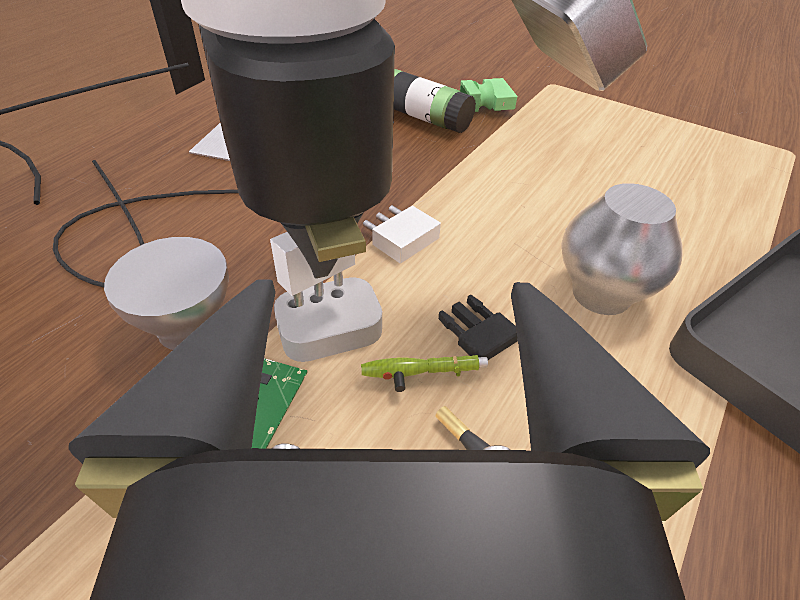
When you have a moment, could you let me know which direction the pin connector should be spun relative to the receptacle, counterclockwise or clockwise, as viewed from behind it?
Clockwise
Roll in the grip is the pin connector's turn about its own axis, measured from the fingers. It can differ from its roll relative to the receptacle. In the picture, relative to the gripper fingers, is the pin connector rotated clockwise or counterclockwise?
It's rotated counterclockwise.
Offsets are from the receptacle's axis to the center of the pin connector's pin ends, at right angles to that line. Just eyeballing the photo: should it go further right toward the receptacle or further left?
It should go further left.
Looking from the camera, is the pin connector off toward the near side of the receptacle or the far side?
Near side
